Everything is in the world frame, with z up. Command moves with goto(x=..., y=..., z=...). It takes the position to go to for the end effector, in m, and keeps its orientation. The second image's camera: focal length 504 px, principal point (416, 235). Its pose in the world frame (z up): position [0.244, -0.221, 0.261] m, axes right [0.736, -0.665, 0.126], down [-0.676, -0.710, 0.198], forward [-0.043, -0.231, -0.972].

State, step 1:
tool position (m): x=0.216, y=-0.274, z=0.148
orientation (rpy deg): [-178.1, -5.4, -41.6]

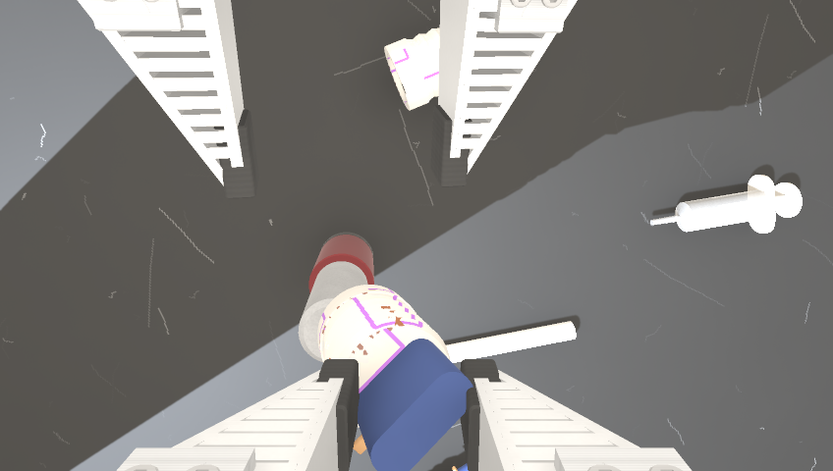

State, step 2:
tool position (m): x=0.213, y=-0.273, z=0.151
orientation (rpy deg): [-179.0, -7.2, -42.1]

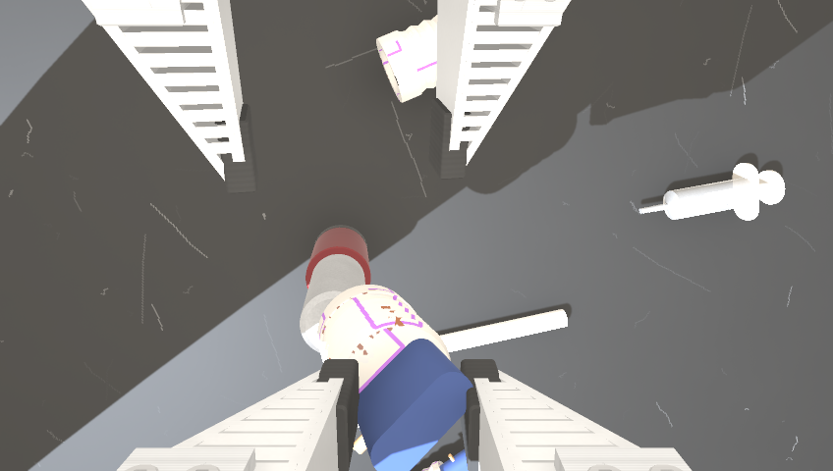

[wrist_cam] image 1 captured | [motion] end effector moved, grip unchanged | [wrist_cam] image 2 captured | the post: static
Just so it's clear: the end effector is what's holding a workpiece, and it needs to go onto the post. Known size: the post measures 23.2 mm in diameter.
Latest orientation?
[-179.0, -7.2, -42.1]

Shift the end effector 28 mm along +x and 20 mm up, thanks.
goto(x=0.241, y=-0.273, z=0.171)
